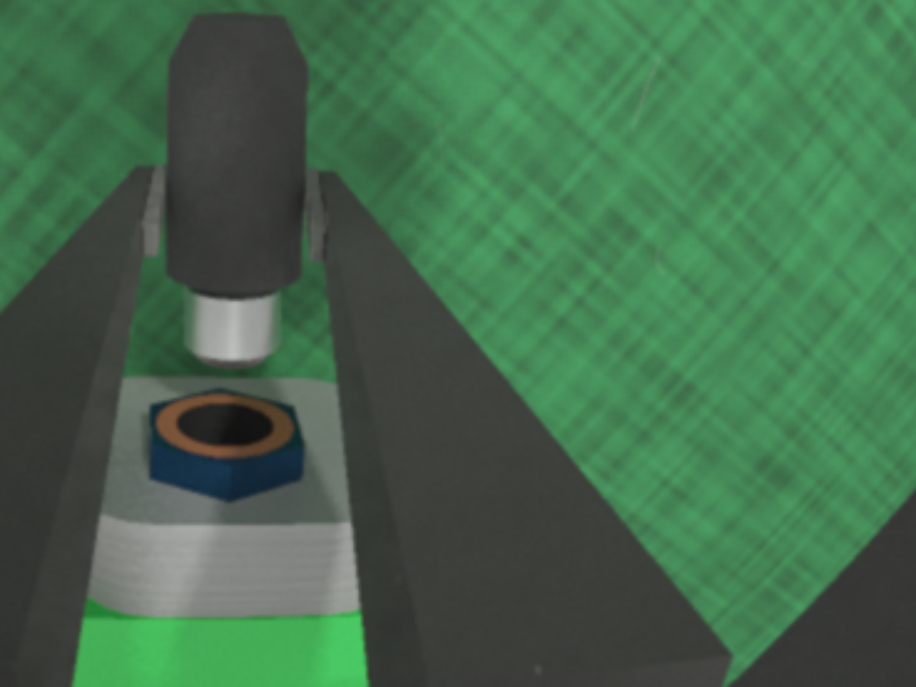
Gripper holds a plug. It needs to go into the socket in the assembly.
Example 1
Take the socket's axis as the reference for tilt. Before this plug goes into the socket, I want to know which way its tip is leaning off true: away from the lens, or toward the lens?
Toward the lens

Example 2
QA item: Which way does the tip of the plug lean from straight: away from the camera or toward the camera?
The tip leans 2° toward the camera.

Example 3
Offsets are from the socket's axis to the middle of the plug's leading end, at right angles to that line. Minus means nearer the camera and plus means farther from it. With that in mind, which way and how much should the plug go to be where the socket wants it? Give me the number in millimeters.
-4.6 mm

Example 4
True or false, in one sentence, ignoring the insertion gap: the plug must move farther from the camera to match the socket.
False, it must not move farther from the camera.

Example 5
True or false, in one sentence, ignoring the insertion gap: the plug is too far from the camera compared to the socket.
True, it is too far from the camera.
